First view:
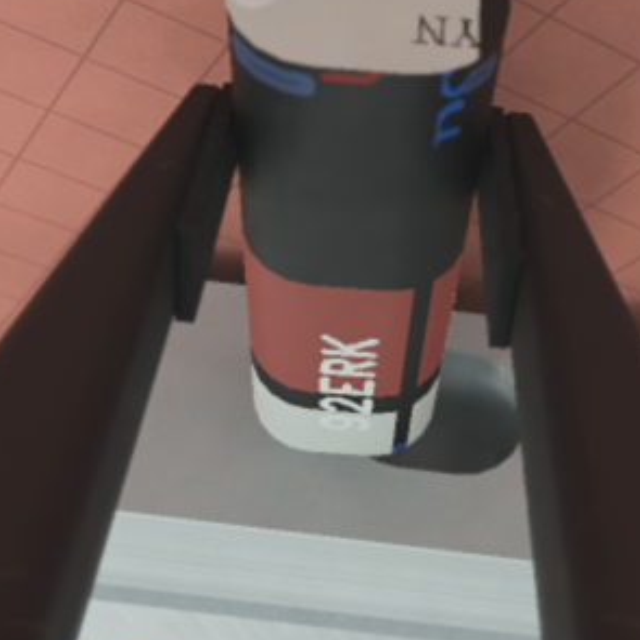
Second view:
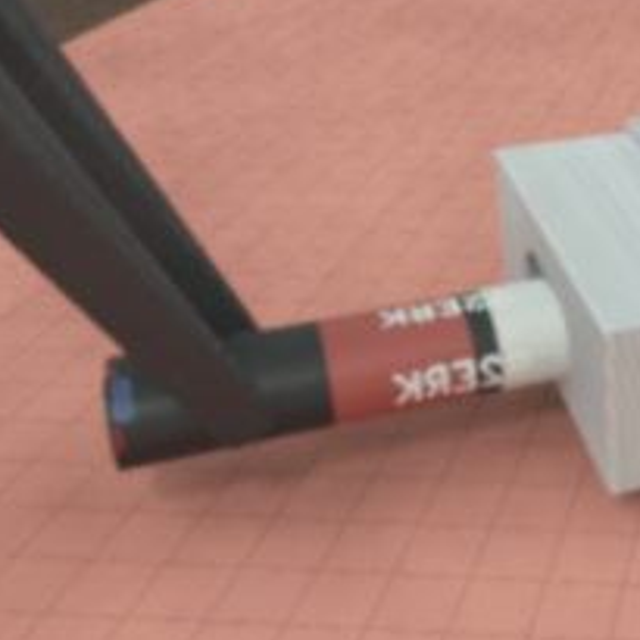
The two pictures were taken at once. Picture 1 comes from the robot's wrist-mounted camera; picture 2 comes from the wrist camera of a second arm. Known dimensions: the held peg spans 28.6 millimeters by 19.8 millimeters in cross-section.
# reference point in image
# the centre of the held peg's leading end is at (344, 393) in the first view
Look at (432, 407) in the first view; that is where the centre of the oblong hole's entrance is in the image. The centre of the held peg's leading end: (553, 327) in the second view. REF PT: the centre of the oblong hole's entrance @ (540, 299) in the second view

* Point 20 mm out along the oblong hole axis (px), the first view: (446, 349)
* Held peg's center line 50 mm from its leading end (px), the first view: (354, 223)
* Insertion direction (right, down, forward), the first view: [-0.08, 0.62, 0.78]
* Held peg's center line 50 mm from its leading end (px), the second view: (331, 370)
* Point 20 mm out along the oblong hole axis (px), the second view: (458, 313)
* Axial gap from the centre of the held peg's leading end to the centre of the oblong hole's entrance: 0 mm
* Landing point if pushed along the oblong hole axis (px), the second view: (554, 326)
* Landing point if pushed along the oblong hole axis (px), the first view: (344, 394)
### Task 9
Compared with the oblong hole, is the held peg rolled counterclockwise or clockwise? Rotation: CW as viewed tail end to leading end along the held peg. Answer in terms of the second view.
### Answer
Counterclockwise
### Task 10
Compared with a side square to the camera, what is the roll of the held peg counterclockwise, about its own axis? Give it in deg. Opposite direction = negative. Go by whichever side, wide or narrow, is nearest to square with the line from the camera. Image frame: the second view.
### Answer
-28
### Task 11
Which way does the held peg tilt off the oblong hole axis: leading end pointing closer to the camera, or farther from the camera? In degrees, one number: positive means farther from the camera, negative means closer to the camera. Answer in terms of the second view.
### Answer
1
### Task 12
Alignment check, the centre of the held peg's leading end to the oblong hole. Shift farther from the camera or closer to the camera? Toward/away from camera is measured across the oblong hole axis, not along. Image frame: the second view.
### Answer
Farther
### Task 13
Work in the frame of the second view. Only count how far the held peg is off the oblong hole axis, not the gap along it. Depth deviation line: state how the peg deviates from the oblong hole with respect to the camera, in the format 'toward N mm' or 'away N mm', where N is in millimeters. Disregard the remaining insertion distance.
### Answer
toward 12 mm
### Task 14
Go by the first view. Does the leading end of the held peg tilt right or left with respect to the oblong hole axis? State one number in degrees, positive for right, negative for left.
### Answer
1
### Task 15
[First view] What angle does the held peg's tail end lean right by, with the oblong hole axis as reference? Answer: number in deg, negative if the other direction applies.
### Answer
-1
